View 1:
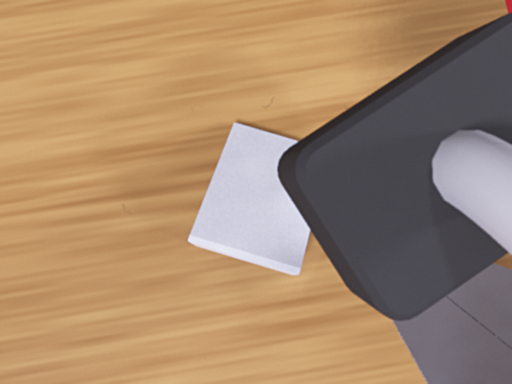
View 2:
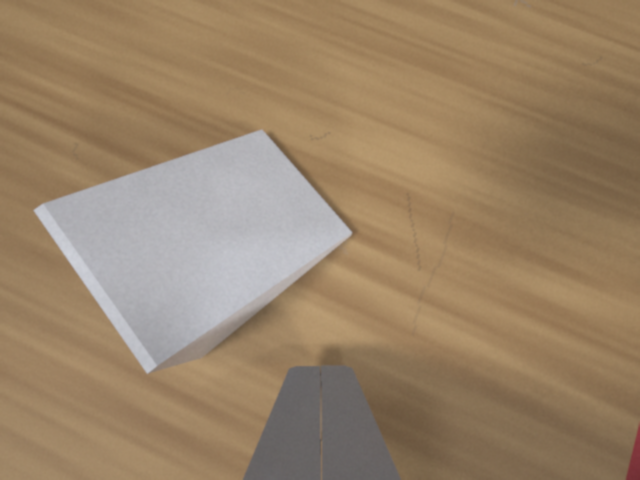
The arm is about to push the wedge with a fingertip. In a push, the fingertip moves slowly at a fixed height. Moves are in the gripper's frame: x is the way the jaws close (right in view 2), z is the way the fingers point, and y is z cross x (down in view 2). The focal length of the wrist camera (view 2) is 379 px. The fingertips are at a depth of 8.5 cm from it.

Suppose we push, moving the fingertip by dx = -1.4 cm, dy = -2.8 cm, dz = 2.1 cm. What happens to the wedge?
It slides, and turns counterclockwise by about 35° (seen from above).

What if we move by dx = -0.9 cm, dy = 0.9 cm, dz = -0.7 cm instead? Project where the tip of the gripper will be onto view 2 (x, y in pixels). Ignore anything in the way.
(278, 434)

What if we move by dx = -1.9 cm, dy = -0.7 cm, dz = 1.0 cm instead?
(239, 325)

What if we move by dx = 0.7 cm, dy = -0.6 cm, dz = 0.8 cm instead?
(351, 334)
